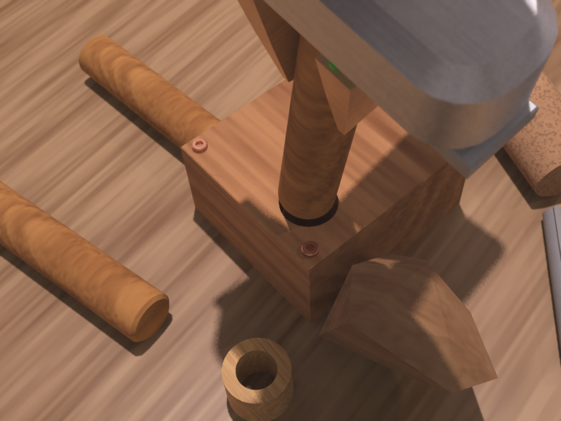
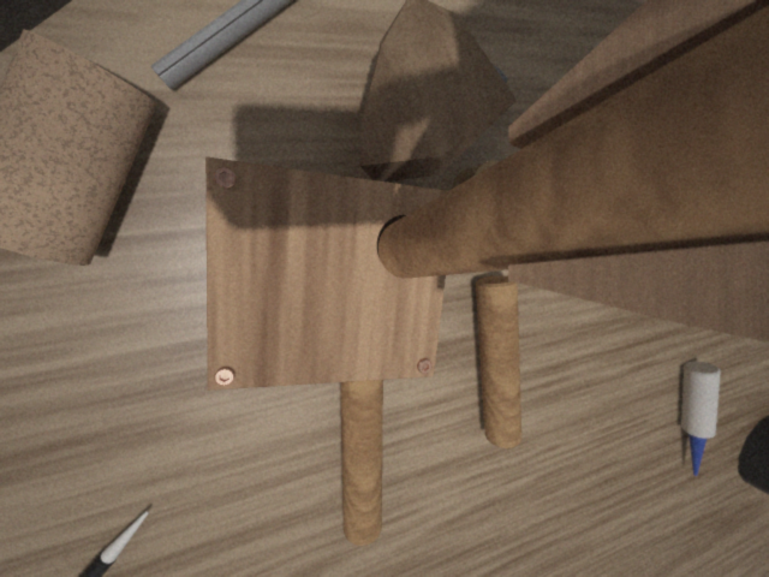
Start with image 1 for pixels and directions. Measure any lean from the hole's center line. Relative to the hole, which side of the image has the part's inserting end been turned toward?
Left

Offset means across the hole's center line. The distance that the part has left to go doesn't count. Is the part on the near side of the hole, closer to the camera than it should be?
No

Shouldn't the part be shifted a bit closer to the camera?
Yes

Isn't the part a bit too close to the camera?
No

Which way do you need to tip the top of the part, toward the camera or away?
away

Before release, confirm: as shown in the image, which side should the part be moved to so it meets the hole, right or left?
Right

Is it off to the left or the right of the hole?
left
